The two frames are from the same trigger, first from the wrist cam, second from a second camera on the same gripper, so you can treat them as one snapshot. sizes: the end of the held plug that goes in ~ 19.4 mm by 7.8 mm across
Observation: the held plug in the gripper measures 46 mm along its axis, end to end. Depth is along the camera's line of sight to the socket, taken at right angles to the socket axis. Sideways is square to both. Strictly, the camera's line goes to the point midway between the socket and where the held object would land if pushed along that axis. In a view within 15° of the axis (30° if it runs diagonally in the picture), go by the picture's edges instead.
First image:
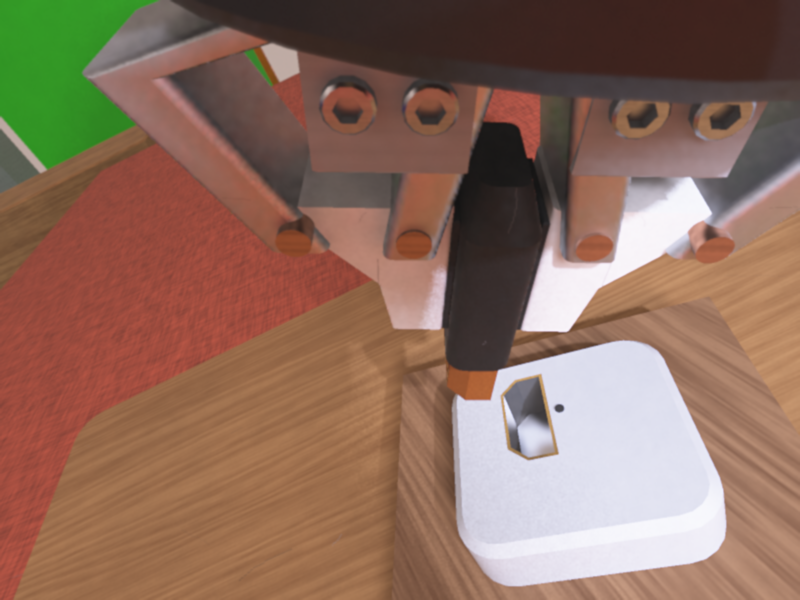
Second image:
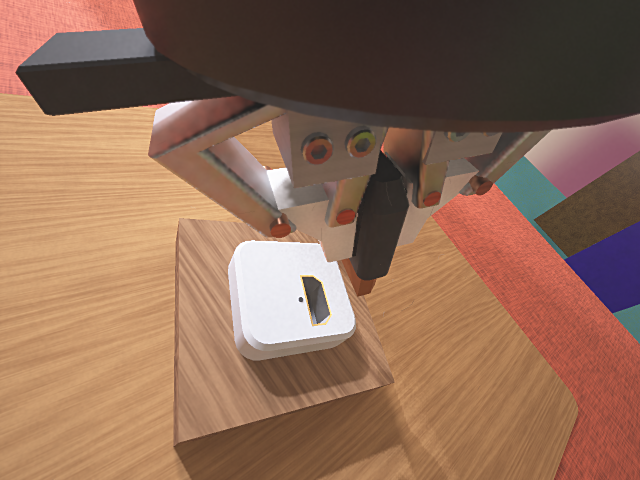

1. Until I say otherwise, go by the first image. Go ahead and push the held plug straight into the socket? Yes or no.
No. Tilt the held plug's tail end 21 degrees to the left and 15 degrees further from the camera, pivoting on its leading end. Move the held plug 6 mm to the right and 1 mm nearer to the camera. Then slide it straight in.
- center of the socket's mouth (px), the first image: [526, 416]
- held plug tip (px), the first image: [465, 357]
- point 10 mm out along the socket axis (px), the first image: [513, 386]
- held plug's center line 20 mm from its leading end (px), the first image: [477, 286]
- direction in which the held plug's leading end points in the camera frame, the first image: [-0.01, 0.67, 0.74]
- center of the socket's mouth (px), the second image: [316, 298]
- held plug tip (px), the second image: [357, 271]
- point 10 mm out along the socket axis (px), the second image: [327, 287]
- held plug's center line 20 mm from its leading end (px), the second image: [364, 234]
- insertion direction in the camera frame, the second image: [-0.44, 0.57, 0.69]
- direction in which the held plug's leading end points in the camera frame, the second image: [-0.01, 0.67, 0.74]
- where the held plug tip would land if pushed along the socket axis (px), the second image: [330, 297]
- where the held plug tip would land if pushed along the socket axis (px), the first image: [496, 423]
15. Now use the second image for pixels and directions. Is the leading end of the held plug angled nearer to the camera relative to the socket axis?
no
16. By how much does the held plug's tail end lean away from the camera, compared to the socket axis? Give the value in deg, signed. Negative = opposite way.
-15
